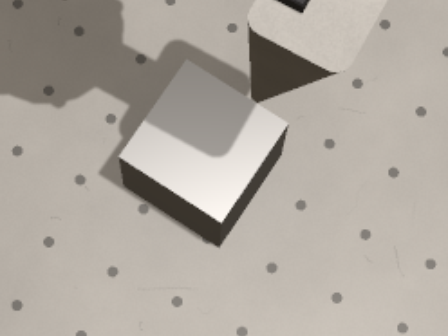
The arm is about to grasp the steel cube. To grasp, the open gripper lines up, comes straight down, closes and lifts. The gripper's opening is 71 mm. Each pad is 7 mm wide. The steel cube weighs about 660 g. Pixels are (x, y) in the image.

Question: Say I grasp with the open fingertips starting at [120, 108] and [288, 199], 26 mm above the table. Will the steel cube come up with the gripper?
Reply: Yes.
